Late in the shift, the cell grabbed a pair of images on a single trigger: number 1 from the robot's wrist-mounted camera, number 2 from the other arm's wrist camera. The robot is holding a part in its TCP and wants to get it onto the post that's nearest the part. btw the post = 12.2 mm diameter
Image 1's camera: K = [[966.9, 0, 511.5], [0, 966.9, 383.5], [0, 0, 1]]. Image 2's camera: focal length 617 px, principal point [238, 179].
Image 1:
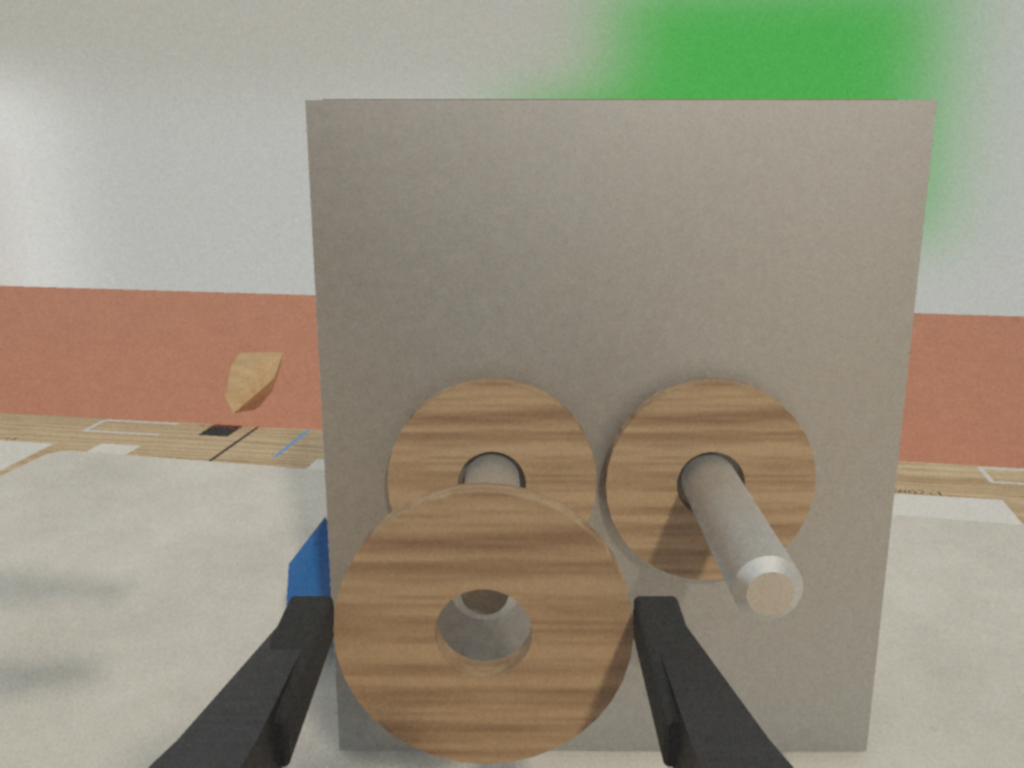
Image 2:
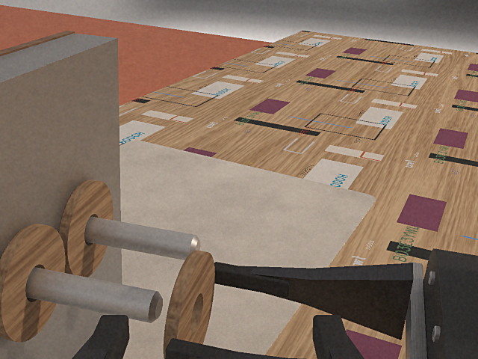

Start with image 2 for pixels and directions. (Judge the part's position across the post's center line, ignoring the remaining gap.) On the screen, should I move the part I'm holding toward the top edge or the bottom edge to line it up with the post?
bottom

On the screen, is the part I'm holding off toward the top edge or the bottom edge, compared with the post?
top

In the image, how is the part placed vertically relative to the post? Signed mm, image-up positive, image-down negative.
+1 mm
